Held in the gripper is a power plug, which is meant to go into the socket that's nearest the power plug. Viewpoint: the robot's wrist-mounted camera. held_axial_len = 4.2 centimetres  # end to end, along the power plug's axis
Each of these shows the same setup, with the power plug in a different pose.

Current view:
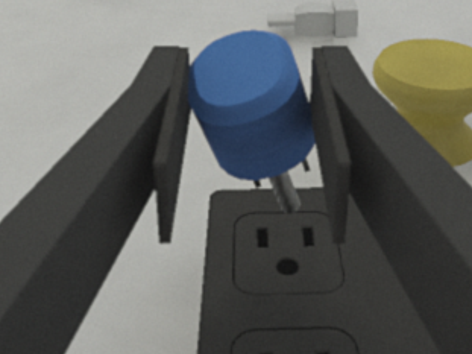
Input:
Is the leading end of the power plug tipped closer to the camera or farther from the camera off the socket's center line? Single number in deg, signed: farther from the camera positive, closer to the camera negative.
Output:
17

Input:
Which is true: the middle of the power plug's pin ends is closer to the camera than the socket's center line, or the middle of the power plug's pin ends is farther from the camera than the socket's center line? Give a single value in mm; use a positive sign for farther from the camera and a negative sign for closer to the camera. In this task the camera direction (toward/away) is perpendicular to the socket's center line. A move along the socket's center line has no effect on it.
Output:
-6.3

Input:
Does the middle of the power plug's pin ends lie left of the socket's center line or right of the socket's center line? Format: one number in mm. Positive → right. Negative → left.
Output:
-0.1
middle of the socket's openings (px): (286, 249)
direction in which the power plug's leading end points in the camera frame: [0.27, 0.73, 0.63]

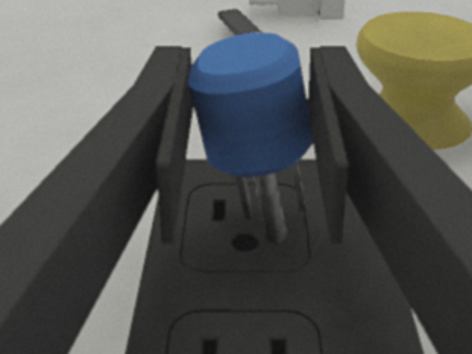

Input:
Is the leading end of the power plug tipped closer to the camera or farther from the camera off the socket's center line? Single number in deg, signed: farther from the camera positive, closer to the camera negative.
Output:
-3

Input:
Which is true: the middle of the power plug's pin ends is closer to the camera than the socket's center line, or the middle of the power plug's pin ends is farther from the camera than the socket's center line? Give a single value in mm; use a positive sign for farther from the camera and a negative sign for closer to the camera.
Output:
-2.7

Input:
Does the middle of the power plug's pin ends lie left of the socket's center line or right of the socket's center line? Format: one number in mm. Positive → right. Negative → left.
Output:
7.0
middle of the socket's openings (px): (245, 223)
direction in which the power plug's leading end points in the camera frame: [0.19, 0.92, 0.34]

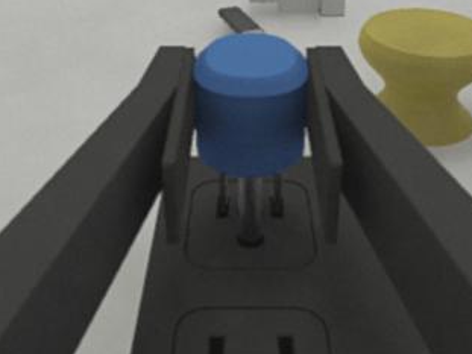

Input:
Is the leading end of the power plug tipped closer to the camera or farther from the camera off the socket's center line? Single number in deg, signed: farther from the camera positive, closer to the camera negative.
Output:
0

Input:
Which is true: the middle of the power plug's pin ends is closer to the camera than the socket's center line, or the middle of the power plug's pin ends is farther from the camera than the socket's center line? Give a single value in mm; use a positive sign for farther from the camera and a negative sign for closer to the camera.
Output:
0.0

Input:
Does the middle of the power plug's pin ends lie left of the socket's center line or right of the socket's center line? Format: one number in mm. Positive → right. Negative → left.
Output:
0.0
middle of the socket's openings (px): (250, 220)
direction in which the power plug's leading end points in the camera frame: [0.00, 0.92, 0.40]

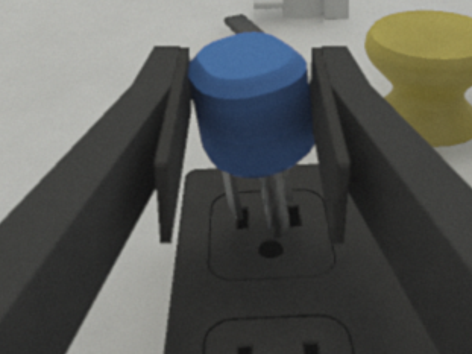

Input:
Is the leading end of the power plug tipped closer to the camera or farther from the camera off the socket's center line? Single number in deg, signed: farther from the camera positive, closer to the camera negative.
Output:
0

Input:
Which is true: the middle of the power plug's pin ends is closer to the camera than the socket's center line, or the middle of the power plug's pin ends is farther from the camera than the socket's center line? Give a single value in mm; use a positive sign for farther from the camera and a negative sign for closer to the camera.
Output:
-2.2

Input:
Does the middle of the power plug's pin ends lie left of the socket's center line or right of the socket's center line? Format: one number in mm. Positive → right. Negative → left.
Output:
0.0
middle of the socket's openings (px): (269, 230)
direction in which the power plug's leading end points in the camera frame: [0.14, 0.90, 0.40]

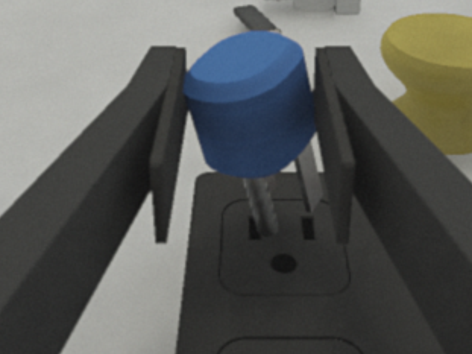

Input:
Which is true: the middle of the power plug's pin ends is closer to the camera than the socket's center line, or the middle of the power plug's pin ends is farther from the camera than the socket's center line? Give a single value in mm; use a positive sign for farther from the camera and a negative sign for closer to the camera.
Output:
3.2

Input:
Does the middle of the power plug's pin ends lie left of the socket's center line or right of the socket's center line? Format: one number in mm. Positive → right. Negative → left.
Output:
-0.6
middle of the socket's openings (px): (282, 243)
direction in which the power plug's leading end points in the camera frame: [0.22, 0.88, 0.41]

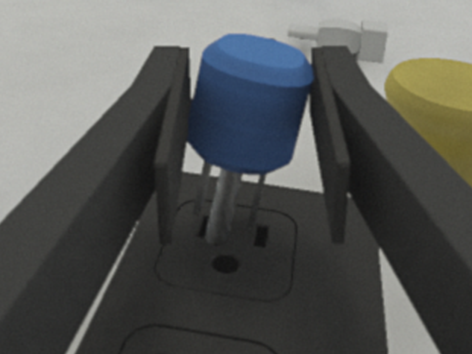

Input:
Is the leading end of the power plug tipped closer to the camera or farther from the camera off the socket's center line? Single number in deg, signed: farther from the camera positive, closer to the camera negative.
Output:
-5

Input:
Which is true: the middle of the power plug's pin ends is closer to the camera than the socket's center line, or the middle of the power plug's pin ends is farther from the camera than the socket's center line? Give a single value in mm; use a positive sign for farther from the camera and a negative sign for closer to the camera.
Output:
2.4

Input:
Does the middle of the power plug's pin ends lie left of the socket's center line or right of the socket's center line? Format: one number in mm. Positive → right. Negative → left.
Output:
-2.5
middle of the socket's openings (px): (230, 245)
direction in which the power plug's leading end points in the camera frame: [-0.21, 0.94, 0.25]

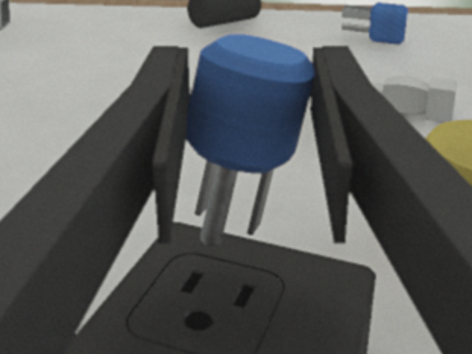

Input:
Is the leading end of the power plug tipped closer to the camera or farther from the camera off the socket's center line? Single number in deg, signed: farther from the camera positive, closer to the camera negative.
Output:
-4

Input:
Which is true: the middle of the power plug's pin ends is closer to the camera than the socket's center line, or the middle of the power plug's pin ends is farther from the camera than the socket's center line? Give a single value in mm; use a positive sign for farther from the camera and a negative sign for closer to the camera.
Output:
4.8

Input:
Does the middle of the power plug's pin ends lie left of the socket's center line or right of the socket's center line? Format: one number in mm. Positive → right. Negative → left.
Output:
1.8
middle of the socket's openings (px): (208, 302)
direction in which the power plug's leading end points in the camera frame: [-0.22, 0.95, 0.21]
